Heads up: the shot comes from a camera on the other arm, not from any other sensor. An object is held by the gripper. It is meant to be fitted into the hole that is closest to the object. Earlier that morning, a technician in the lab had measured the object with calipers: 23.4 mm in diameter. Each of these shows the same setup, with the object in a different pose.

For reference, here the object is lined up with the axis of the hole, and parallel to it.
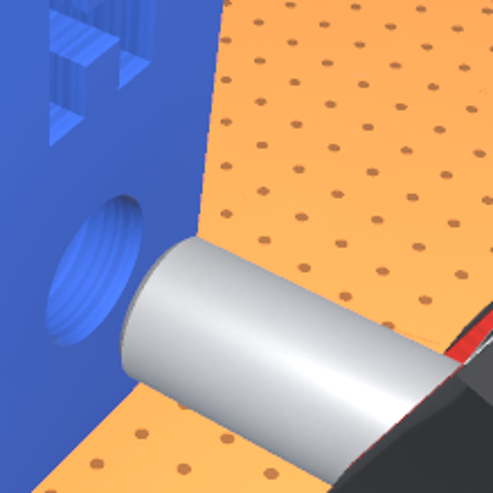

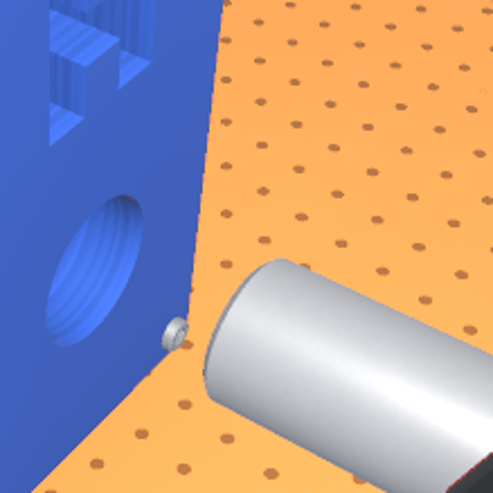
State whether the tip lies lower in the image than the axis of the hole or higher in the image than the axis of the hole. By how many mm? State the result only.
2.6 mm higher
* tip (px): (242, 327)

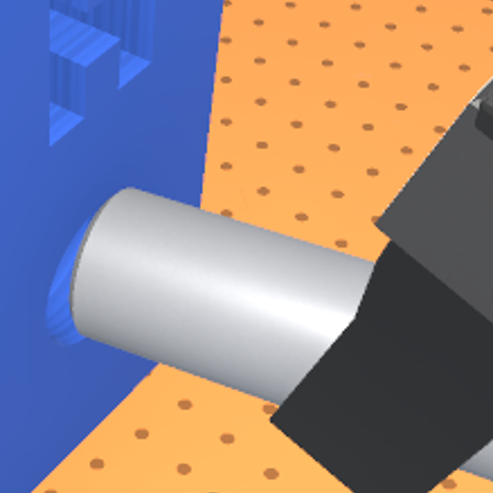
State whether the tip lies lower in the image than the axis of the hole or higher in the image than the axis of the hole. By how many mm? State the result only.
2.0 mm higher
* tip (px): (101, 260)

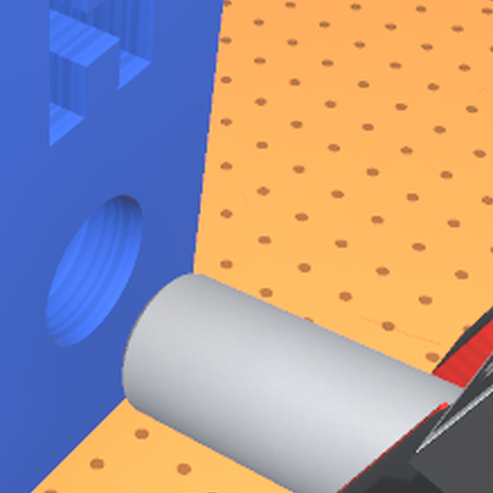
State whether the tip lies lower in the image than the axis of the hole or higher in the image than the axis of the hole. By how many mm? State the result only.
4.4 mm lower
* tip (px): (166, 341)

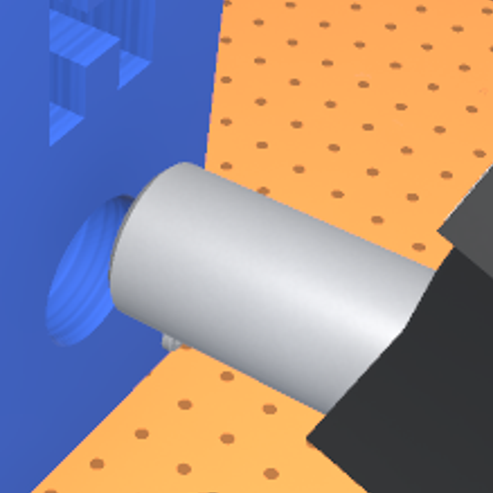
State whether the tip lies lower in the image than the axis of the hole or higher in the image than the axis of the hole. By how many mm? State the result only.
8.4 mm higher
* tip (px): (150, 236)
